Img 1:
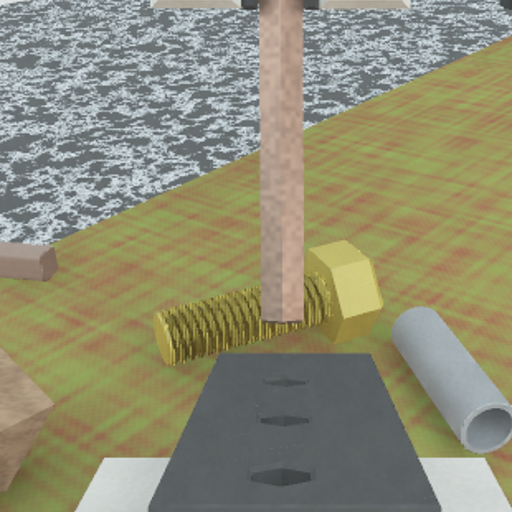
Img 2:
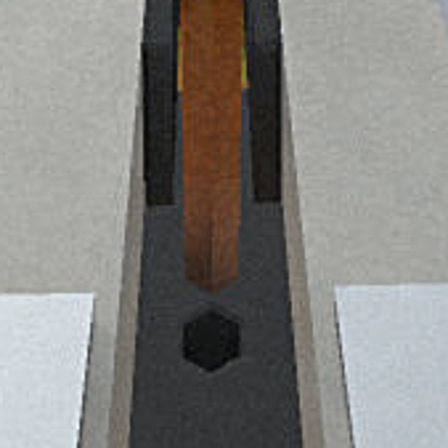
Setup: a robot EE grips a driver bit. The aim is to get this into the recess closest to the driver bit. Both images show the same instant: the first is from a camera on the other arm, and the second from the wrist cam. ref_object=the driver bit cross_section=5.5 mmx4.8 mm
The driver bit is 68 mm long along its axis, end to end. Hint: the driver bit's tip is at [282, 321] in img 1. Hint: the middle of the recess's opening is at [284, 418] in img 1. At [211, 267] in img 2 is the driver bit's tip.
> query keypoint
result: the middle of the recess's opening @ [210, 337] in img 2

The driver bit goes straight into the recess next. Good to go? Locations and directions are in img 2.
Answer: Yes. It's lined up and straight, so guide it straight in.
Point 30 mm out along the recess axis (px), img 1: [284, 157]
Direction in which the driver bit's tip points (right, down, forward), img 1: [0.00, 0.99, 0.11]
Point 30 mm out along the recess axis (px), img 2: [208, 132]
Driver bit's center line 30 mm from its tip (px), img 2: [211, 42]
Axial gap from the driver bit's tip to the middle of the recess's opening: 11 mm
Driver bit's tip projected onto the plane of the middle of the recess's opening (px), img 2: [212, 339]
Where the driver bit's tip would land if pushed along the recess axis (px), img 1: [282, 417]

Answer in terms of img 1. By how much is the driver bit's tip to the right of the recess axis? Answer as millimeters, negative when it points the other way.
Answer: 0
